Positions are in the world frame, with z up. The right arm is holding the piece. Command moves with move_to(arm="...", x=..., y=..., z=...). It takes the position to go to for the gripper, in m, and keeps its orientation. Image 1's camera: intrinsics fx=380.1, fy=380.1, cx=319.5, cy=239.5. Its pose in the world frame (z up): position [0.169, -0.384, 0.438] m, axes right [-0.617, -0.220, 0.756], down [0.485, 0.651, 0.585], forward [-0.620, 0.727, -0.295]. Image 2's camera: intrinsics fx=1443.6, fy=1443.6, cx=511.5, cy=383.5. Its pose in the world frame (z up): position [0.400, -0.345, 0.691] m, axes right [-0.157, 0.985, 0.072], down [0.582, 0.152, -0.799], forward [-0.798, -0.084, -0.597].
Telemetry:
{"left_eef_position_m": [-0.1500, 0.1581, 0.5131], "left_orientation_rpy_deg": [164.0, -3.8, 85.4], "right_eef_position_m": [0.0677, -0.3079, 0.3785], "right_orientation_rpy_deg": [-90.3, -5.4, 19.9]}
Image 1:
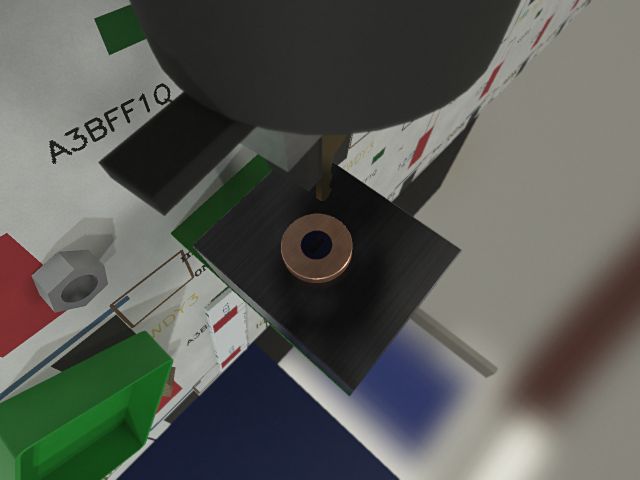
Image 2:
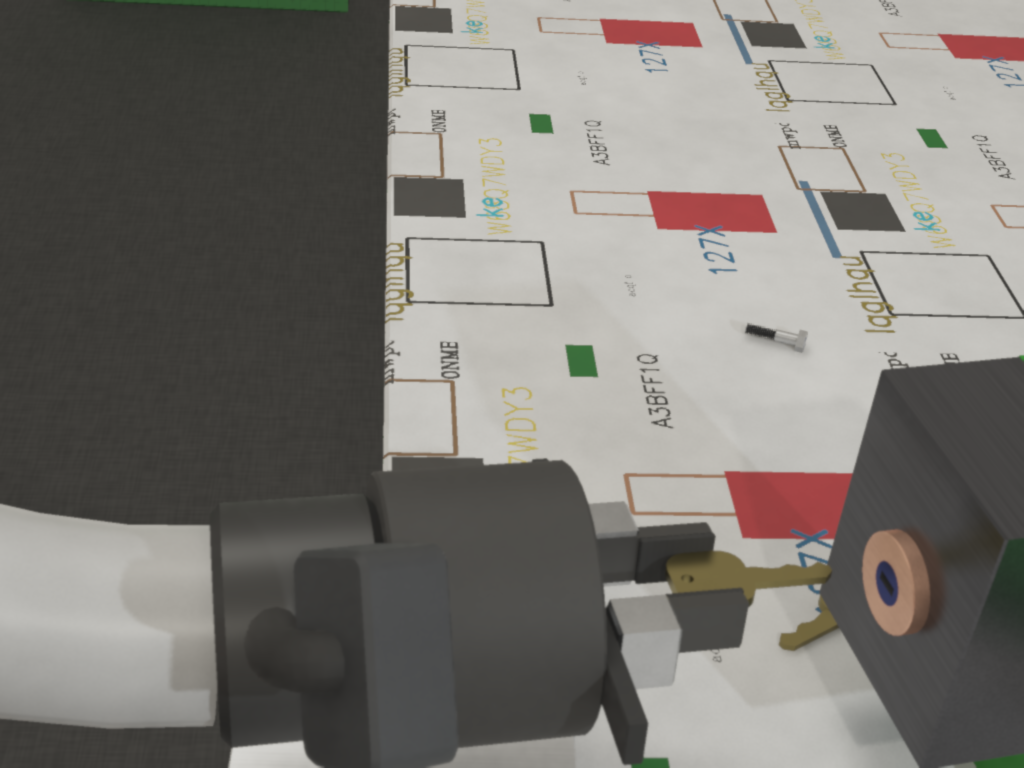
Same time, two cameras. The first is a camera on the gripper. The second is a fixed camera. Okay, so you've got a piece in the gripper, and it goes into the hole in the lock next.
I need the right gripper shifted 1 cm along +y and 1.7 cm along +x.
move_to(arm="right", x=0.0847, y=-0.2979, z=0.3785)

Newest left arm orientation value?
[164.0, -3.8, 85.4]
